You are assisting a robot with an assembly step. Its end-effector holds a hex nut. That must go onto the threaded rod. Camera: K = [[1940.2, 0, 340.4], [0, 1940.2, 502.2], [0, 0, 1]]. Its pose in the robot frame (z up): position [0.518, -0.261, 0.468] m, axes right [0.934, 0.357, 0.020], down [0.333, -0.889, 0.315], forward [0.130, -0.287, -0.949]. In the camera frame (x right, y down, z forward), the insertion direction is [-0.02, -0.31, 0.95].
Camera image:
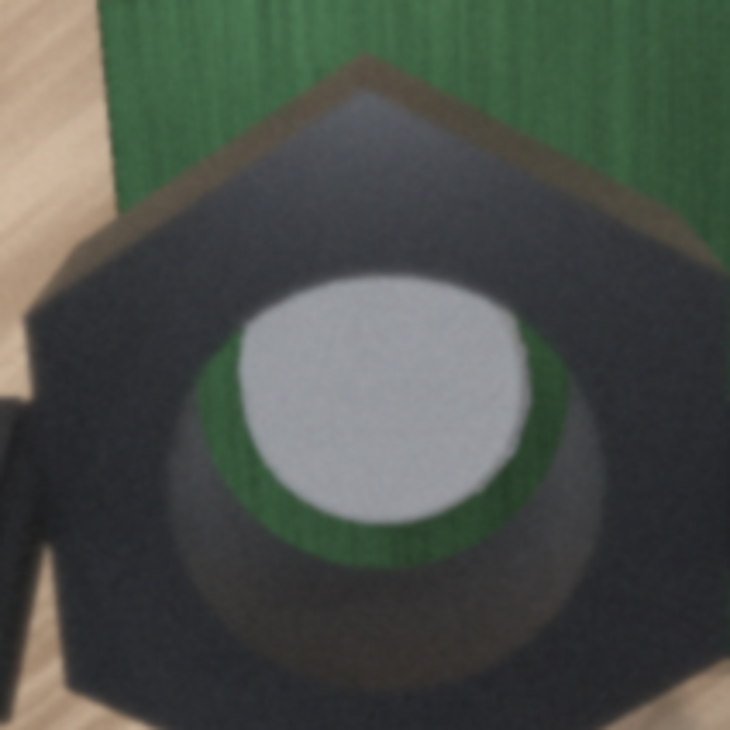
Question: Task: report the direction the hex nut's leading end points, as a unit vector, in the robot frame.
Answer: [0.03, 0.02, -1.00]
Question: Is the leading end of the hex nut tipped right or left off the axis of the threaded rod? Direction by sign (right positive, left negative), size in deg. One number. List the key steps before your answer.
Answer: Leading end at (383, 394)
20 mm back along its center line: (385, 489)
If it were straight, that would be at (397, 487)
The difference has a component of 12.1 px left
At about 17.8 px/mm, that's 12.1 / 17.8 = 0.7 mm
Its tail end leans asin(0.7 / 20) = 2° that way, so its leading end points right
So: 2
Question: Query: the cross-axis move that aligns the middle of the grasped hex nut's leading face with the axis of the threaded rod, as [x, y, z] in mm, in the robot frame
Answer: [3.8, -6.1, 0.0]
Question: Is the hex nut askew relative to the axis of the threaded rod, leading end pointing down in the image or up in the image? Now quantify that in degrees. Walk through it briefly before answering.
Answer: Leading end at (383, 394)
20 mm back along its center line: (385, 489)
If it were straight, that would be at (397, 487)
The difference has a component of 1.7 px down in the image
At about 16.95 px/mm, that's 1.7 / 16.95 = 0.1 mm
Its tail end leans asin(0.1 / 20) = 0° that way
So: 0 deg
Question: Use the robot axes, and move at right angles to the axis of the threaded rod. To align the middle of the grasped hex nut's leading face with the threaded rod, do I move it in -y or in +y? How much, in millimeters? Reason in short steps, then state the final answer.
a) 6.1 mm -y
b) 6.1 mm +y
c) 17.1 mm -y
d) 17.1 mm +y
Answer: Move right ≈ 1.3 mm, along [0.93, 0.36, 0.00]
Move down in the image ≈ 7.1 mm, along [0.36, -0.93, 0.00]
y: 1.3 × 0.36 + 7.1 × -0.93 = -6.1 mm
So: a
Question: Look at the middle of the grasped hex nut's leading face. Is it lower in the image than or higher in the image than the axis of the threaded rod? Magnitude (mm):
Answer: Higher, 7.1 mm
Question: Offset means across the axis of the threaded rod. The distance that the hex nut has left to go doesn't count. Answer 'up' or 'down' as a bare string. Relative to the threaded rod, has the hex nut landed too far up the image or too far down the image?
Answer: up
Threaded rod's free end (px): (385, 391)
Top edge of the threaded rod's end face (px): (386, 257)
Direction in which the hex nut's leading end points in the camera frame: [0.01, -0.32, 0.95]
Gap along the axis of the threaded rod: 27.1 mm
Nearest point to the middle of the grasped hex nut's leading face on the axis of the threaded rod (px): (402, 496)
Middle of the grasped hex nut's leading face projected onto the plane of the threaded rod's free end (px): (369, 304)
